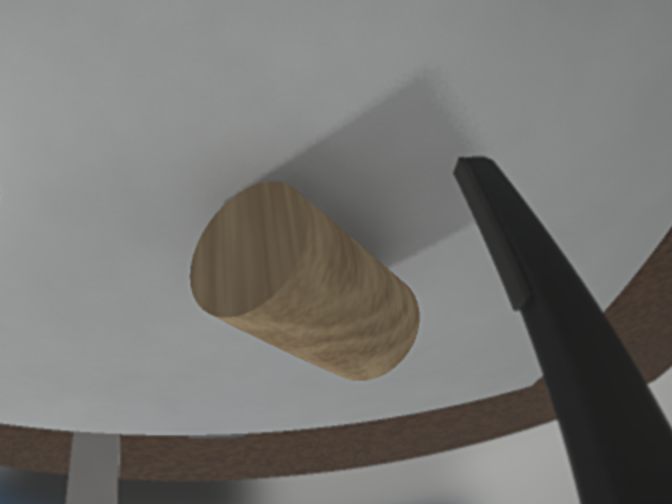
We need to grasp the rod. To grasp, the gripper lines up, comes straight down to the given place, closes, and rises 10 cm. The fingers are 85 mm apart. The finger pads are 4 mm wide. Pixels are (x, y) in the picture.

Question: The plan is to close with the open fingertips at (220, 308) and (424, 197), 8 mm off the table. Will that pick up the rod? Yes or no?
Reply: Yes
